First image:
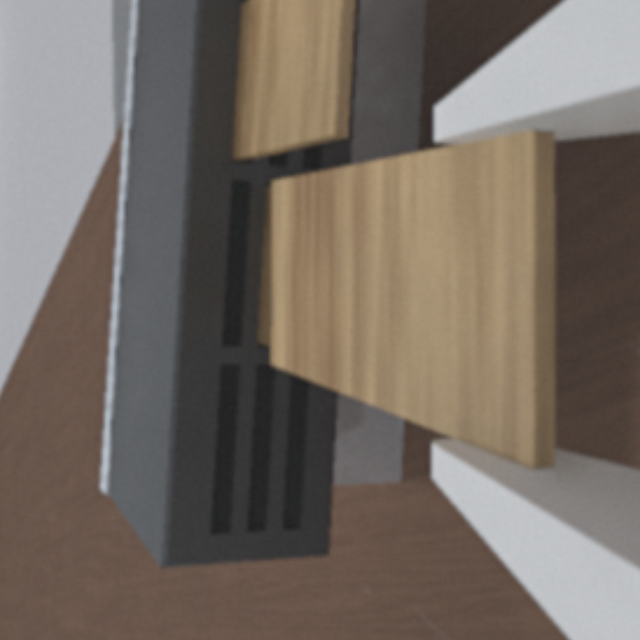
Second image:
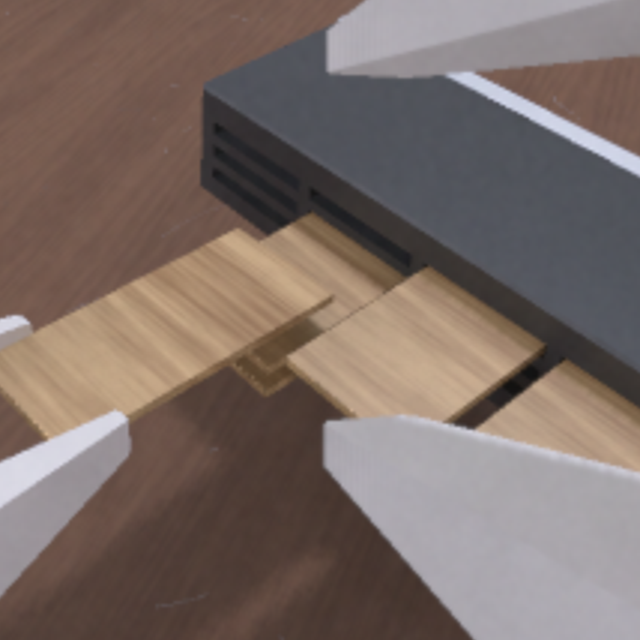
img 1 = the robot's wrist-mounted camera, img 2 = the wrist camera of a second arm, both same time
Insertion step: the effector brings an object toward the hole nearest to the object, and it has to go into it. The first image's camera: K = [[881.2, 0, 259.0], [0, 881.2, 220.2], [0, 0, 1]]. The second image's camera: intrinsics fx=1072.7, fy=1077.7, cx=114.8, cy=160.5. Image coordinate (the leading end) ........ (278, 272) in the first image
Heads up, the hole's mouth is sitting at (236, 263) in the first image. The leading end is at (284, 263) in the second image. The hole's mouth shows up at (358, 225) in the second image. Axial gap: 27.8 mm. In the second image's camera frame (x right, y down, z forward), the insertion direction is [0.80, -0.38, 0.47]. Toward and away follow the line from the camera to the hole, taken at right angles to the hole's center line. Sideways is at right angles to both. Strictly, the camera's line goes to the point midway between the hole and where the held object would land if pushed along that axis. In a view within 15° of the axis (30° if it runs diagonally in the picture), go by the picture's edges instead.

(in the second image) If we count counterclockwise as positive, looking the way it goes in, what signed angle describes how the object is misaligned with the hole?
3°
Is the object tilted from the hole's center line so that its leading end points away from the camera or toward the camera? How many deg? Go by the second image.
away, 2 degrees
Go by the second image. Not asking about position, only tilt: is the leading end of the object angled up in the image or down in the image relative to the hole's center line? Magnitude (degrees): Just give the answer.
down, 1 degree
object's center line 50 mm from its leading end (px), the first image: (392, 283)
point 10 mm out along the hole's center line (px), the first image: (251, 264)
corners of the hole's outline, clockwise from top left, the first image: (231, 179), (251, 180), (241, 347), (221, 346)
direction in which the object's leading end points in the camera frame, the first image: [-0.31, 0.02, 0.95]
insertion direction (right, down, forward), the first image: [-0.35, 0.01, 0.93]
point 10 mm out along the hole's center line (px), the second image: (333, 240)
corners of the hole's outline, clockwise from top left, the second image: (309, 186), (412, 255), (409, 268), (308, 199)
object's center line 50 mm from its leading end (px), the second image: (139, 343)
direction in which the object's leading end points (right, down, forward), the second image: [0.80, -0.35, 0.49]
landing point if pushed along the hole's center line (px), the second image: (355, 221)
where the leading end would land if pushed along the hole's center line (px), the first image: (233, 267)
